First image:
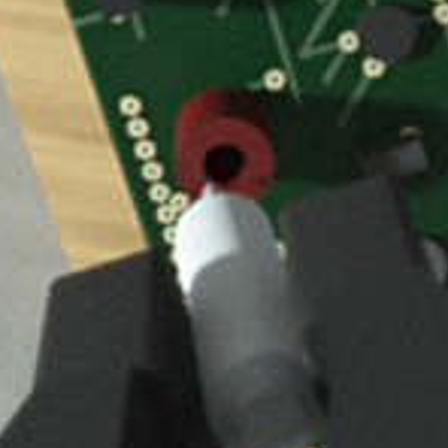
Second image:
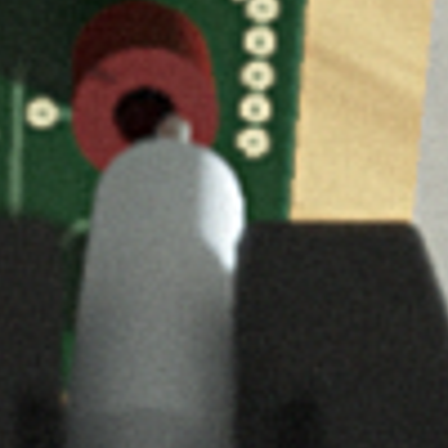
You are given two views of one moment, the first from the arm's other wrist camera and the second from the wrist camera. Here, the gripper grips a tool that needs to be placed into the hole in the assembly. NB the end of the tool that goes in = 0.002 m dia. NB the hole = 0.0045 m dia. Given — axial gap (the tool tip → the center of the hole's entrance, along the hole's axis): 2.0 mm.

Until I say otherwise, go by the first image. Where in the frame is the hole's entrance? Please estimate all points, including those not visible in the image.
x=224, y=164

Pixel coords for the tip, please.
x=210, y=185

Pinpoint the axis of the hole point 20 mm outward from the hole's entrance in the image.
x=229, y=242

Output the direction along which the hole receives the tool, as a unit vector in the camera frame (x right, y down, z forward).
[0.00, -0.34, 0.94]

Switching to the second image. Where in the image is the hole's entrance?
x=145, y=116

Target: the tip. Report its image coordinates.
x=174, y=116

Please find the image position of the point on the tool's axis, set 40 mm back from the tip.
x=151, y=402

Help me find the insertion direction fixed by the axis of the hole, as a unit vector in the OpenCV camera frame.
[0.00, -0.37, 0.93]

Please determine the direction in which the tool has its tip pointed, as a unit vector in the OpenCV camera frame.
[0.08, -0.37, 0.93]

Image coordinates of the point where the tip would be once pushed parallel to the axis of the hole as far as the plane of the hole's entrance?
x=173, y=105

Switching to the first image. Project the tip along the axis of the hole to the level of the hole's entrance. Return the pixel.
x=209, y=177

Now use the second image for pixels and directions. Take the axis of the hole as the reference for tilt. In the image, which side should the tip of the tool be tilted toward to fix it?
Left

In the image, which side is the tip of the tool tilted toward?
Right

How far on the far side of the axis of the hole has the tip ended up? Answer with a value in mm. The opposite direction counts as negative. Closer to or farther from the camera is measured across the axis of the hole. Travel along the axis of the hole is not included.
-1

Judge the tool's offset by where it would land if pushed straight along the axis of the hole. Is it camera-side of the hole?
Yes.

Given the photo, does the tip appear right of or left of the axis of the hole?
right
